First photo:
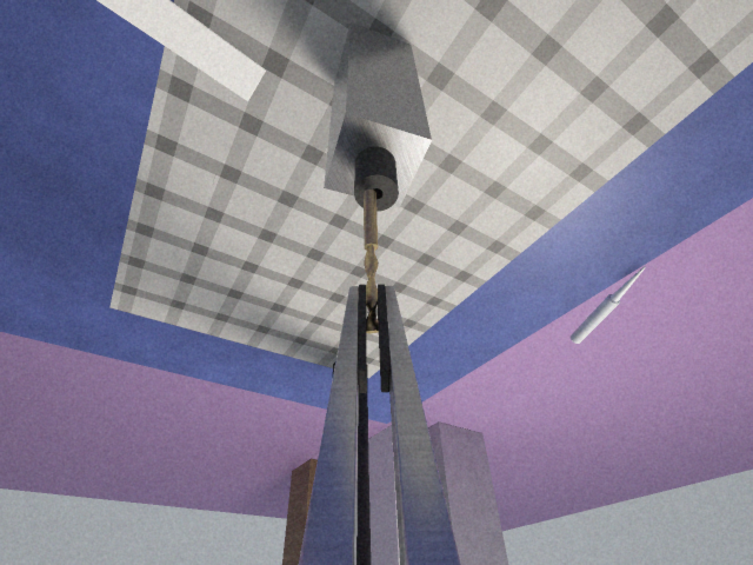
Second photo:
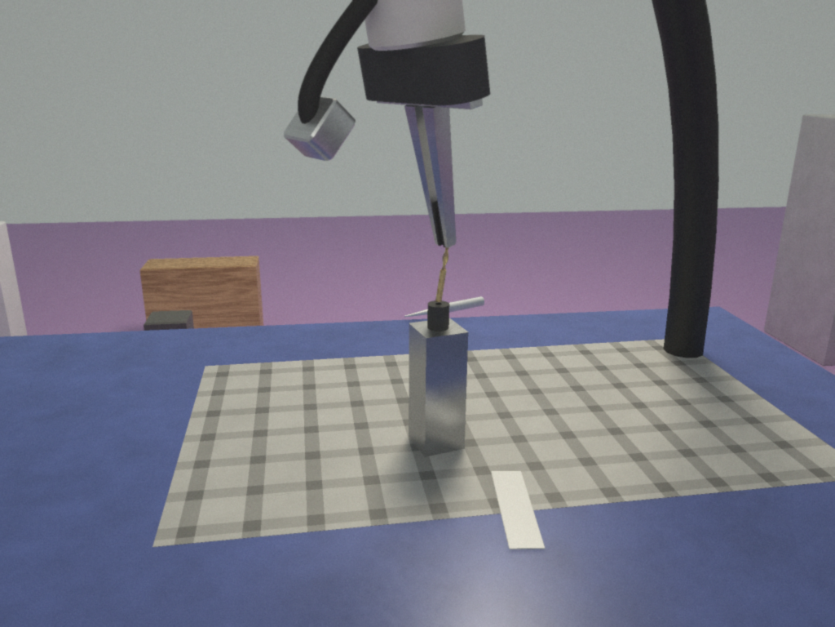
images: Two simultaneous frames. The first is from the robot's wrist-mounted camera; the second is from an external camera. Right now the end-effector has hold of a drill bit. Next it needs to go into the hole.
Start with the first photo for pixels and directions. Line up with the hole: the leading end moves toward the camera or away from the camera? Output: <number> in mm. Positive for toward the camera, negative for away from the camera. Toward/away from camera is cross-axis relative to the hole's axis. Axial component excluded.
-2.9
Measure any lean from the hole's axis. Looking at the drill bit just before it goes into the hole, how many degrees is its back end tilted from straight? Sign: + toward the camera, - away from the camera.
-11°
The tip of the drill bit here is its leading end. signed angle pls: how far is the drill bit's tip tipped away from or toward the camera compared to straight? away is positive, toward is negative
-11°
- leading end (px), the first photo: [369, 192]
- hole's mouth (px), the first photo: [376, 194]
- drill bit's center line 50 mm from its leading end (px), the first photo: [372, 302]
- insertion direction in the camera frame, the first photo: [-0.02, -0.75, 0.66]
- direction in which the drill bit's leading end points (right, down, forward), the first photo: [-0.02, -0.87, 0.50]
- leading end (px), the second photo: [438, 301]
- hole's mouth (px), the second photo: [438, 303]
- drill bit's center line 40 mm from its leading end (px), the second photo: [445, 254]
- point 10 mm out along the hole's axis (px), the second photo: [438, 292]
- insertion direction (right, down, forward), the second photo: [-0.01, 0.94, 0.33]
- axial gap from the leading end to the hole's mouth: 3.0 mm
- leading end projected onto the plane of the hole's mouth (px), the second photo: [438, 305]
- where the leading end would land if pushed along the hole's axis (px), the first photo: [369, 188]
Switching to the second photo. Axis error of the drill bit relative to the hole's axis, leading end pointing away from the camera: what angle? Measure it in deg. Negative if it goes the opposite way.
-8
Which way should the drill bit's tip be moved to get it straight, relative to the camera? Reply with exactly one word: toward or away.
away
